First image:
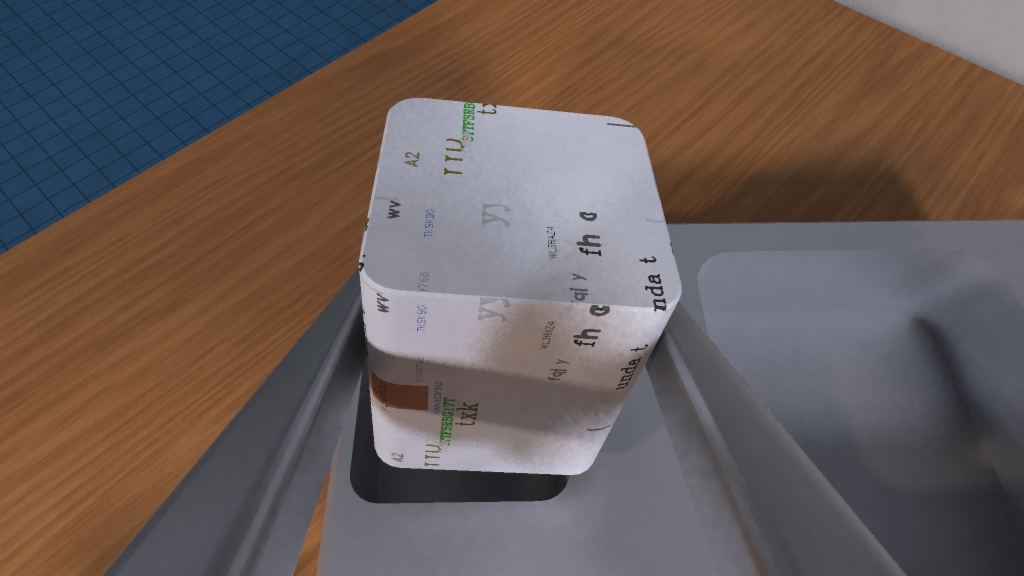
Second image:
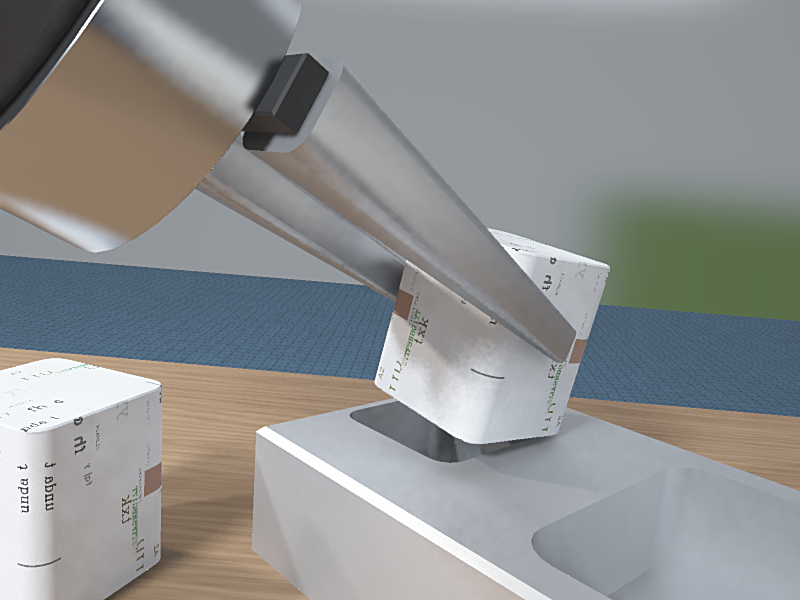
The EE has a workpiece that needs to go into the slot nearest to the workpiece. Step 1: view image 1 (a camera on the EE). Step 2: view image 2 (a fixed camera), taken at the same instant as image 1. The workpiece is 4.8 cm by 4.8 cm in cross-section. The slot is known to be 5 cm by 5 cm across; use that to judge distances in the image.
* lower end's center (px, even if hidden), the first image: (487, 375)
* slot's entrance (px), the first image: (461, 396)
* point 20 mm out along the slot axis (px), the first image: (456, 360)
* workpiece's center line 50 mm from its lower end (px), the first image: (515, 221)
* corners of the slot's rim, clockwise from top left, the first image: (369, 309), (558, 307), (572, 500), (346, 504)
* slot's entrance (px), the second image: (445, 423)
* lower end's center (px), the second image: (465, 407)
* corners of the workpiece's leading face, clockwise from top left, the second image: (368, 381), (463, 379), (562, 433), (468, 445)
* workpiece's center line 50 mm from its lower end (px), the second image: (507, 263)
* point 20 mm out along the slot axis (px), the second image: (450, 366)
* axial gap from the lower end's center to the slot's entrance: 7 mm
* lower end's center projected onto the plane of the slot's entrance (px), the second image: (463, 427)
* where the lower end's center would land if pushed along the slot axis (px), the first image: (488, 387)
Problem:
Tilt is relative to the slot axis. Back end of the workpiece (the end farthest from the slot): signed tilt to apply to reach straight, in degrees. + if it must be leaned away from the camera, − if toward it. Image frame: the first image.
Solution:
-7°
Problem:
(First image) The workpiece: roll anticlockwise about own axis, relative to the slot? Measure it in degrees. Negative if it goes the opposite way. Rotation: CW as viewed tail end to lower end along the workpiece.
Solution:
-1
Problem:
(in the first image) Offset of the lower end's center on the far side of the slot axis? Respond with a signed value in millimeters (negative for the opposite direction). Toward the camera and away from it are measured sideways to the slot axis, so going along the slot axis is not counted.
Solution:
2
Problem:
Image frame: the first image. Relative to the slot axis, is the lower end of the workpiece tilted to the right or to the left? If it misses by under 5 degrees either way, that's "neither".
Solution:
left
